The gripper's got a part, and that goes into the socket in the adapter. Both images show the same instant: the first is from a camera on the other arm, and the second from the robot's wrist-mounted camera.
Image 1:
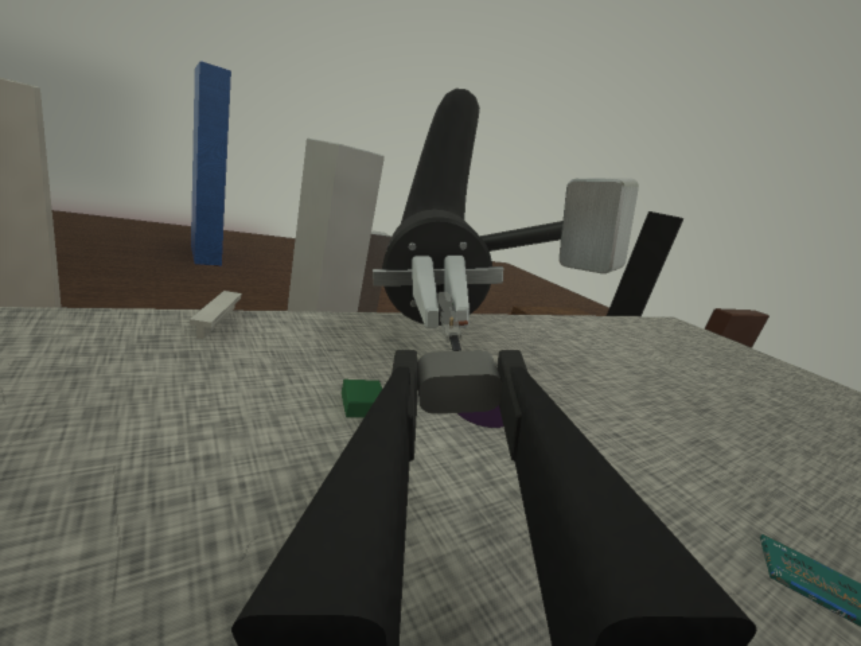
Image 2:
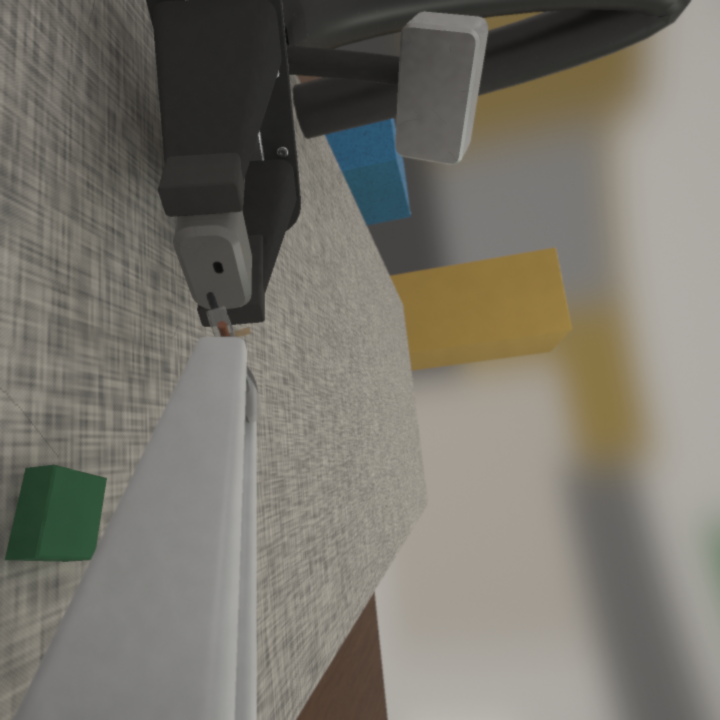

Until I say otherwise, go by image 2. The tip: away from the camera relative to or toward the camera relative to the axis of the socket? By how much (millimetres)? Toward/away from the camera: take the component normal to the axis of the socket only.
Away, 1 mm
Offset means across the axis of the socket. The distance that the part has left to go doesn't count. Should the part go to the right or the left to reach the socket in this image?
The right
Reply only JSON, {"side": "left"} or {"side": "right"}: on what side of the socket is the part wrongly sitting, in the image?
{"side": "left"}
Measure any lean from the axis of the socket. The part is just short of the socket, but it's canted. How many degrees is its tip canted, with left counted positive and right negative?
+18°
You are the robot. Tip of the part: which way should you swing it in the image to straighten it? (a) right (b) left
a
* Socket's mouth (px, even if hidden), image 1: [461, 362]
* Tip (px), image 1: [457, 351]
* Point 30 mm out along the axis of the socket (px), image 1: [452, 328]
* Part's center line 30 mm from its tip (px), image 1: [445, 306]
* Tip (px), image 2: [210, 296]
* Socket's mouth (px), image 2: [218, 267]
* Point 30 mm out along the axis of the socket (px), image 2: [211, 349]
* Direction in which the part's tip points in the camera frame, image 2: [-0.40, -0.77, 0.50]
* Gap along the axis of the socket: 11 mm
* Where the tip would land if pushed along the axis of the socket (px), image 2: [213, 268]
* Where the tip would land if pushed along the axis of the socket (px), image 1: [460, 365]
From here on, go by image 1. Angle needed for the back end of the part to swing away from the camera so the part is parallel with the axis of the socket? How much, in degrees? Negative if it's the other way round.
18
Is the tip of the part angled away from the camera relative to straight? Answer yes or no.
yes
